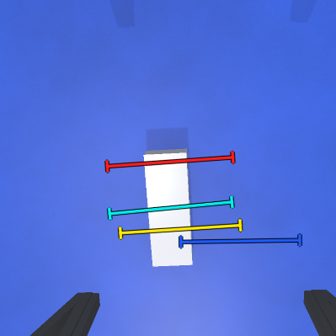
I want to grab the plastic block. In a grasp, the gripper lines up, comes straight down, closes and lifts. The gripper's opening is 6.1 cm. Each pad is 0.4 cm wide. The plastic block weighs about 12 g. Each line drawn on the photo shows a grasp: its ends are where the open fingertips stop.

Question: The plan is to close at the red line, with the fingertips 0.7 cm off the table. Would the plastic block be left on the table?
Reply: No.
